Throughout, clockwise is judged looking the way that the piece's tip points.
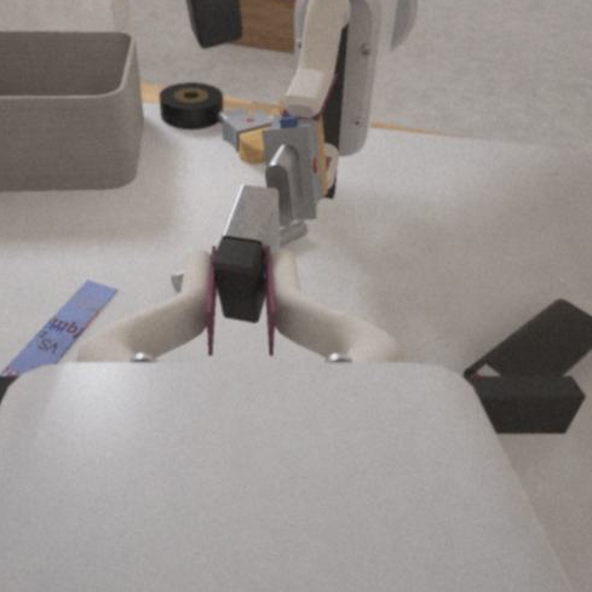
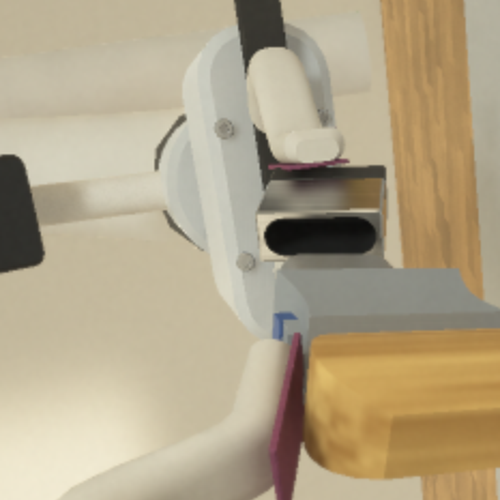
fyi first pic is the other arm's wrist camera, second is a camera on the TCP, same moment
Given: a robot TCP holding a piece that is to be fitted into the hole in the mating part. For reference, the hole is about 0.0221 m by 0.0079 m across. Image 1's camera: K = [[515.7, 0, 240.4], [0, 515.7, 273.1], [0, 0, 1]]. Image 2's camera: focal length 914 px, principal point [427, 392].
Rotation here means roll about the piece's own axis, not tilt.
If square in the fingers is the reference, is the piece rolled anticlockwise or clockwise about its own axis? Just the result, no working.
Clockwise
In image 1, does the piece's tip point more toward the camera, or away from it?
Toward
